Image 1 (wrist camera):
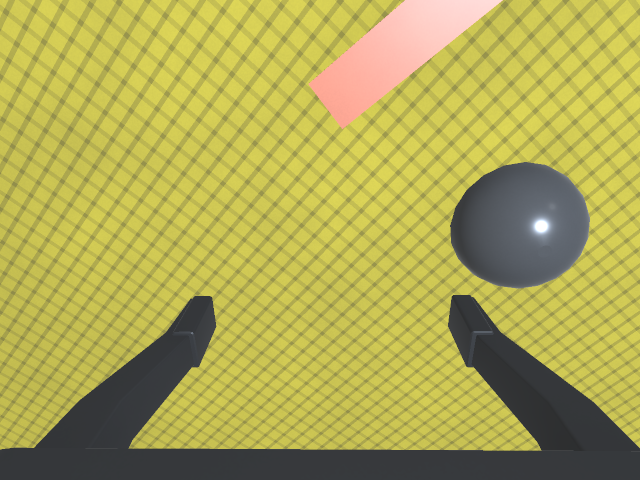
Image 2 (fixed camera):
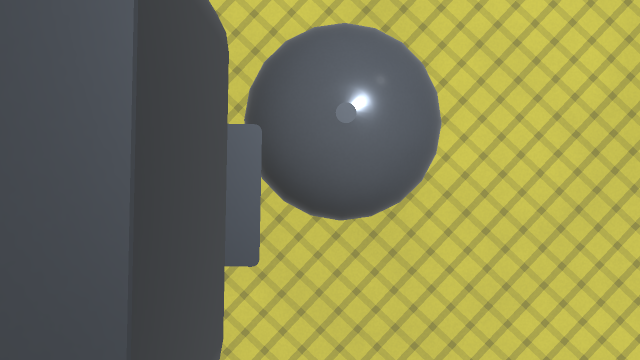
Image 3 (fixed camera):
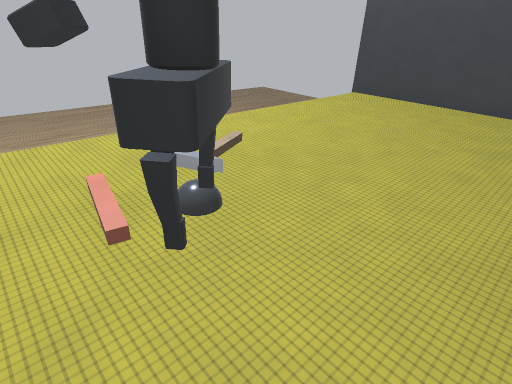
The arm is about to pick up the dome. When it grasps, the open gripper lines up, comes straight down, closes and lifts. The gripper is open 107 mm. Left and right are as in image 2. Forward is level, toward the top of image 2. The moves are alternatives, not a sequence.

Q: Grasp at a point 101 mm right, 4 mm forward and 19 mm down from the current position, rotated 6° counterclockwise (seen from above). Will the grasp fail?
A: Yes.

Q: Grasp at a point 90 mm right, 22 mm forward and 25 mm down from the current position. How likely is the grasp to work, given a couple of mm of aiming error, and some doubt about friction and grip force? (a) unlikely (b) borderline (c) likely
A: a
